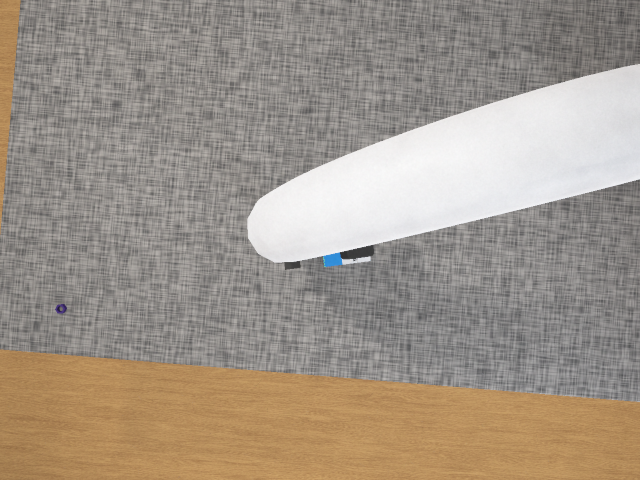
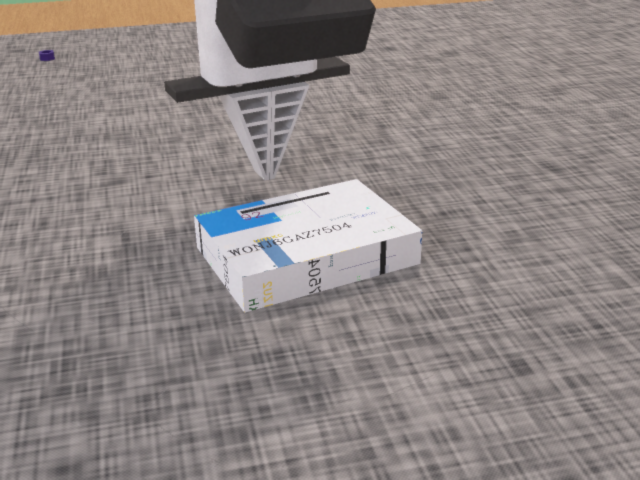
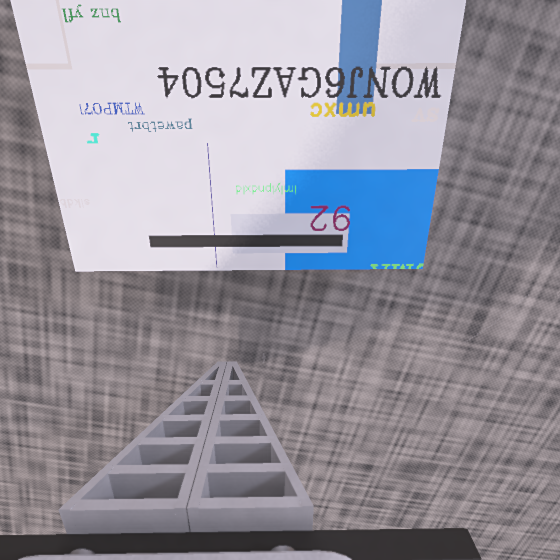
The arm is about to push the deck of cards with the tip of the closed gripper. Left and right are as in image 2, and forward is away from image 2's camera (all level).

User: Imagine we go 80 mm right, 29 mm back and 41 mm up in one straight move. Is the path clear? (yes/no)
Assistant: yes
